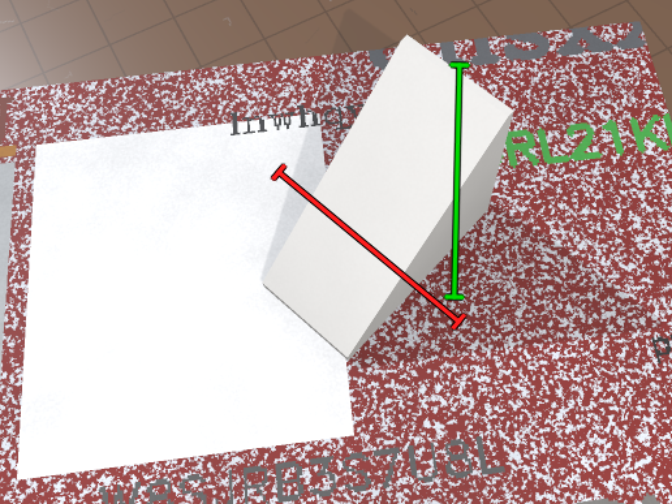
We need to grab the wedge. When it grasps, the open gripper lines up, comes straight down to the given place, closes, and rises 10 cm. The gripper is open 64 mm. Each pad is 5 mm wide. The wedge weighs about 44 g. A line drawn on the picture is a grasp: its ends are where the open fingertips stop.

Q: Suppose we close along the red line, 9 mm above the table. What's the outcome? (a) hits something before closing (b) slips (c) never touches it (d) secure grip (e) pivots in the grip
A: d
